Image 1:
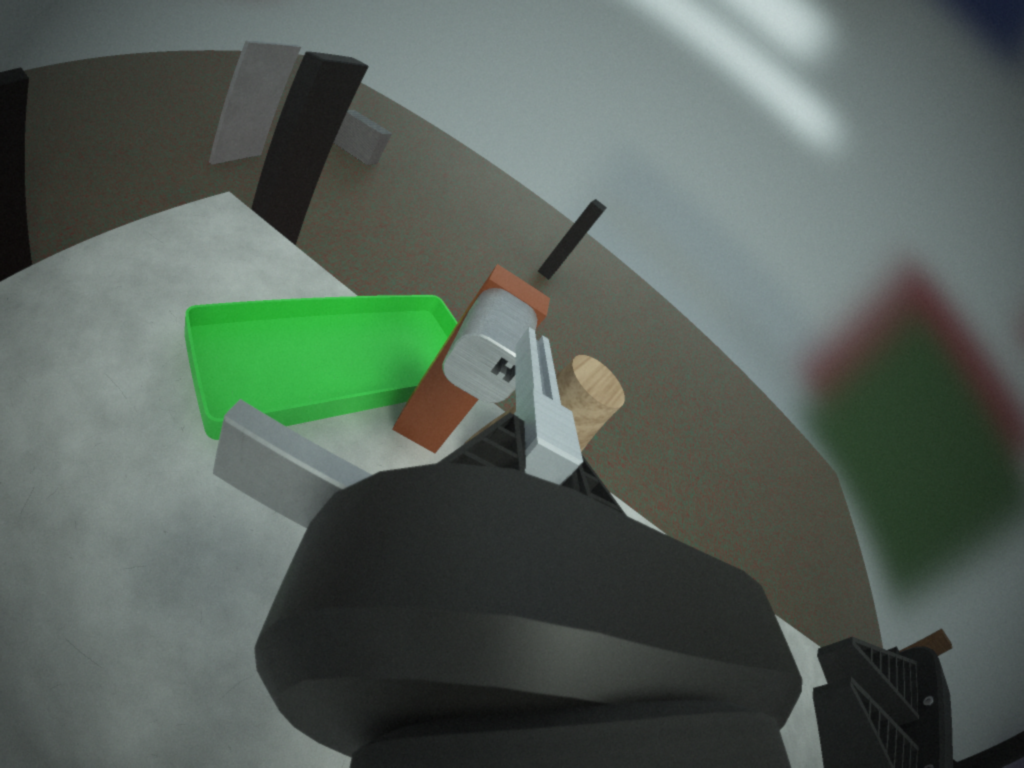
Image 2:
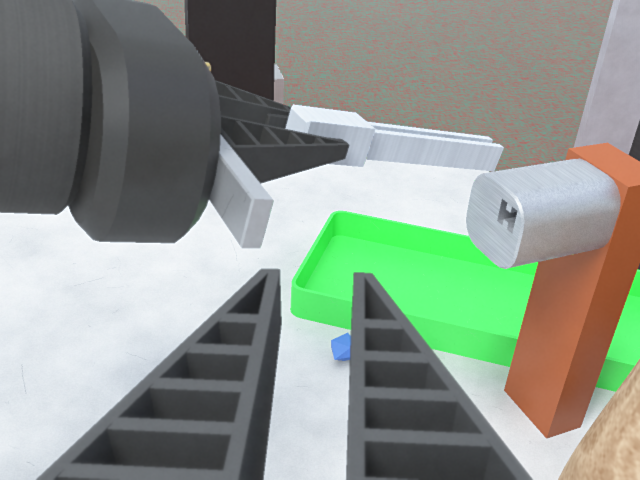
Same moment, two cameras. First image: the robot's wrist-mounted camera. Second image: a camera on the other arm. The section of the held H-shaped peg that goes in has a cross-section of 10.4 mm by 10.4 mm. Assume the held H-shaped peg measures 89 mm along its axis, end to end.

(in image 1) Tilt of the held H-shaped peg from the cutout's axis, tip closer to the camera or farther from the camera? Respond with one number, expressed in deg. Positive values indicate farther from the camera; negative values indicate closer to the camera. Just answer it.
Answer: +12

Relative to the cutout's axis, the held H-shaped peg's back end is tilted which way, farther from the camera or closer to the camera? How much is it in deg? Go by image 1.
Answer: closer, 12 deg

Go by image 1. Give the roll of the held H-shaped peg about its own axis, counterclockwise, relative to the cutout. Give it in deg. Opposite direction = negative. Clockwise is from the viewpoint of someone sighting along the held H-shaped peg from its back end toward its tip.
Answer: 0

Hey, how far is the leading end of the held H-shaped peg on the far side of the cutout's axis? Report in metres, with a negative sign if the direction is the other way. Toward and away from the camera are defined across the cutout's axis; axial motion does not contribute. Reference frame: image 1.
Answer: -0.0288

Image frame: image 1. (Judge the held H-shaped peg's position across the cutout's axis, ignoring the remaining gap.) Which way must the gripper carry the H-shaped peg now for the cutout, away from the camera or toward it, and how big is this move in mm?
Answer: Away from the camera, 28.8 mm.

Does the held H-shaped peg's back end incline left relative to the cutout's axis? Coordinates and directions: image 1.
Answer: no

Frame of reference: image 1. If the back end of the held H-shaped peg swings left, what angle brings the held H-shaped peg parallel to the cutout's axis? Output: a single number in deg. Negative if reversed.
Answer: +6

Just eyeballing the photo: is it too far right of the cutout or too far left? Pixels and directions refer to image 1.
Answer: It's too far right.

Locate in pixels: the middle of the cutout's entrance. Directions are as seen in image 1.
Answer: (505, 370)

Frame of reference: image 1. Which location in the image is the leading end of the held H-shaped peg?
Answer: (531, 342)

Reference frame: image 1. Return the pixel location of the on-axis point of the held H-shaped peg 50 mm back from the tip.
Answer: (537, 397)

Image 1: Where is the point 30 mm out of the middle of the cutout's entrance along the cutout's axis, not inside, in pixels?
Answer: (493, 408)

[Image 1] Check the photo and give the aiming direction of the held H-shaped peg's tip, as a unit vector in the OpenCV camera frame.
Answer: [0.00, -0.46, 0.89]

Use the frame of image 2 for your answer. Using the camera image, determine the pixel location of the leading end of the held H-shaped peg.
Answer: (491, 154)

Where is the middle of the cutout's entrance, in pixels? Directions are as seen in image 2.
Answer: (507, 216)

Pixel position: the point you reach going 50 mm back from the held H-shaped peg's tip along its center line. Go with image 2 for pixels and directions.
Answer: (388, 142)

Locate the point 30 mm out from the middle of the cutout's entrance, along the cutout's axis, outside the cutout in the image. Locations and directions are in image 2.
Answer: (447, 227)

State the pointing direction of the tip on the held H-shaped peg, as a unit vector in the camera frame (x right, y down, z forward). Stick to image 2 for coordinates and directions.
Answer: [0.86, 0.01, 0.51]

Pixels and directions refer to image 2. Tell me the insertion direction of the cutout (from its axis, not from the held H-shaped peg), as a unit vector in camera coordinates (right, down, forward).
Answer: [0.91, -0.17, 0.37]

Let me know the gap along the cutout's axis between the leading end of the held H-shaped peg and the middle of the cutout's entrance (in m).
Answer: 0.0136 m

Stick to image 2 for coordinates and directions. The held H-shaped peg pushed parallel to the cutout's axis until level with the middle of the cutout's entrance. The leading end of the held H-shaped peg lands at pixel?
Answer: (518, 149)

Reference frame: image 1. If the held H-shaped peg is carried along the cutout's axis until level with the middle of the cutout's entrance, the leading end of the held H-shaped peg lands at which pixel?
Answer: (535, 326)

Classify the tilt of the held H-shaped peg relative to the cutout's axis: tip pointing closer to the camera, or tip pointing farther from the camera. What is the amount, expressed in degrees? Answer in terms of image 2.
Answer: farther, 9 deg

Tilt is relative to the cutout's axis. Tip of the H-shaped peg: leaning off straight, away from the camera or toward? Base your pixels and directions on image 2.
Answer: Away
